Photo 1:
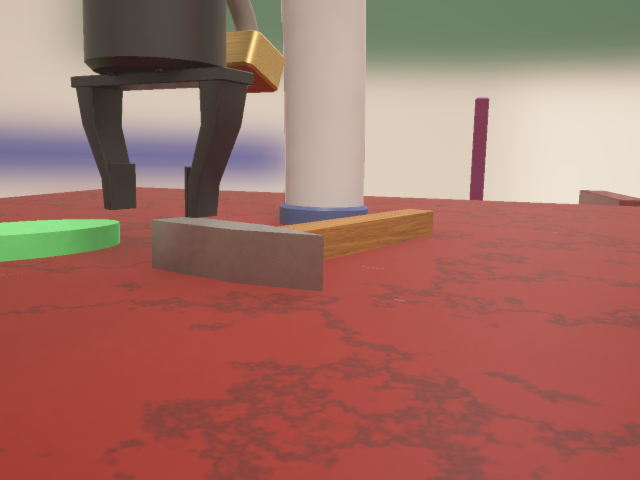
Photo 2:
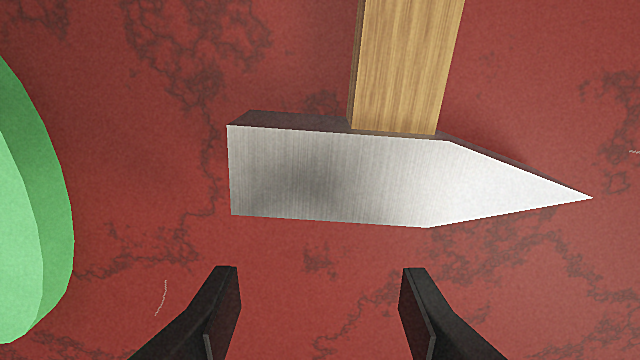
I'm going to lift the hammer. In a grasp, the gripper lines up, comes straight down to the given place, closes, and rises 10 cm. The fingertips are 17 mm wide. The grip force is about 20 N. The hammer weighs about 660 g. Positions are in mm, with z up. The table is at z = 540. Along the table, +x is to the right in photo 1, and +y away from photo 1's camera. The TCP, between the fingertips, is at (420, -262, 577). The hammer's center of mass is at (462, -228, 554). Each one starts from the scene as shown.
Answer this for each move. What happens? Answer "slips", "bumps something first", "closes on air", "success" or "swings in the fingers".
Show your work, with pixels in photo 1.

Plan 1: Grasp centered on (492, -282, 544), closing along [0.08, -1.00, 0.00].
Open fingertips: (289, 274) and (293, 296)
Their height above the table: 4 mm
Way in: a finger hits the hammer at (275, 229).
Answer: bumps something first

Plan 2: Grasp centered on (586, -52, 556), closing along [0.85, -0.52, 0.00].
Open fingertips: (382, 215) and (437, 219)
Their height above the table: 16 mm
Way in: clear.
The fingers overlap it by 5 mm from their tips.
Width at the pads: 26 mm
Once gripped, the pads press on it head-on.
Weight: about 660 g
Center of mass: (245, 247), 215 mm horizontally from the middle of where it's gripped
That's more twist than the pads can resist.
Answer: swings in the fingers

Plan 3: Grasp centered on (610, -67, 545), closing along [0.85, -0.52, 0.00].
Open fingertips: (411, 231) and (469, 236)
Their height above the table: 5 mm
Way in: a finger hits the hammer at (415, 211).
Answer: bumps something first

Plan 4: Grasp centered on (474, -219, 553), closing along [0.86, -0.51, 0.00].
Open fingertips: (232, 242) and (302, 251)
Their height above the table: 13 mm
Way in: clear.
The fingers overlap it by 9 mm from their tips.
Width at the pads: 26 mm
Once gripped, the pads press on it head-on.
Weight: about 660 g
Center of mass: (245, 247), 15 mm horizontally from the middle of where it's gripped
The pads can hold that.
Answer: success

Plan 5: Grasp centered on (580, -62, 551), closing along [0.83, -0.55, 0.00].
Open fingertips: (378, 222) and (433, 227)
Their height above the table: 11 mm
Way in: clear.
The fingers overlap it by 11 mm from their tips.
Width at the pads: 26 mm
Once gripped, the pads press on it head-on.
Weight: about 660 g
Center of mass: (245, 247), 203 mm horizontally from the middle of where it's gripped
That's more twist than the pads can resist.
Answer: swings in the fingers

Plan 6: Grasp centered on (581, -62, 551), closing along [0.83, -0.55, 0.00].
Open fingertips: (379, 222) and (434, 227)
Their height above the table: 11 mm
Way in: clear.
The fingers overlap it by 11 mm from their tips.
Width at the pads: 26 mm
Once gripped, the pads press on it head-on.
Weight: about 660 g
Center of mass: (245, 247), 204 mm horizontally from the middle of where it's gripped
That's more twist than the pads can resist.
Answer: swings in the fingers
